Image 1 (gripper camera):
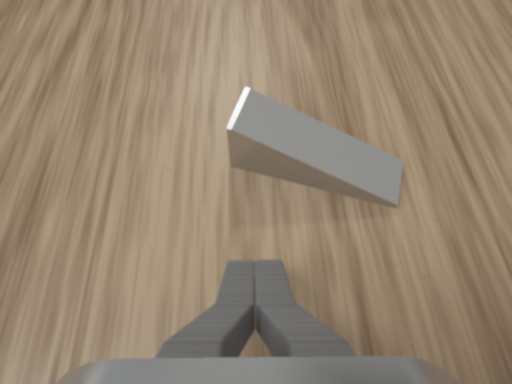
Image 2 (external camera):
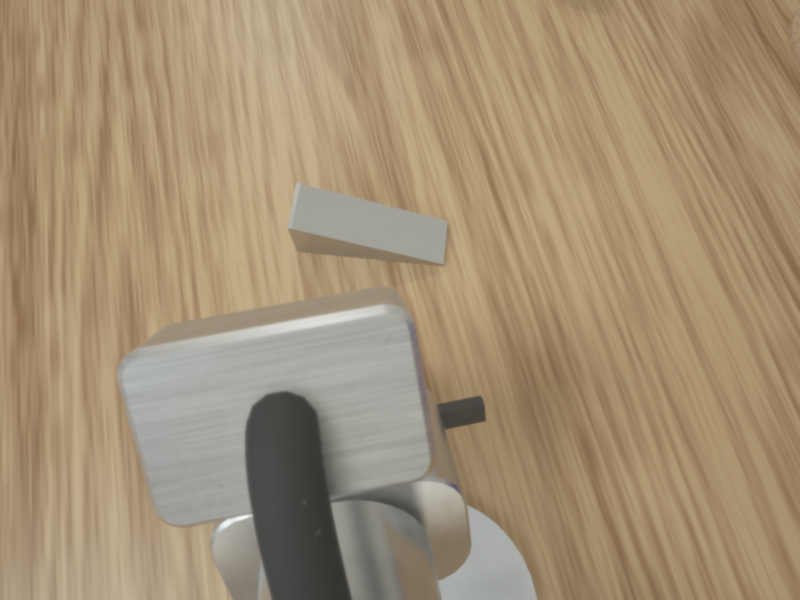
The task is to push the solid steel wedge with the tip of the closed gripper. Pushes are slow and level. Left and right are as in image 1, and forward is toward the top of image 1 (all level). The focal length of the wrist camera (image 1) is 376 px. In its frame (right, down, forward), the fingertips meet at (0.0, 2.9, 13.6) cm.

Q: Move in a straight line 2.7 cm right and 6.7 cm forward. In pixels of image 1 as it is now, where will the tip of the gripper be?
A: (314, 131)

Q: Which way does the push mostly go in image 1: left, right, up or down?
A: up

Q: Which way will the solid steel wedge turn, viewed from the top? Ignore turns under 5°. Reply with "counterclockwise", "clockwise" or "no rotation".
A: counterclockwise
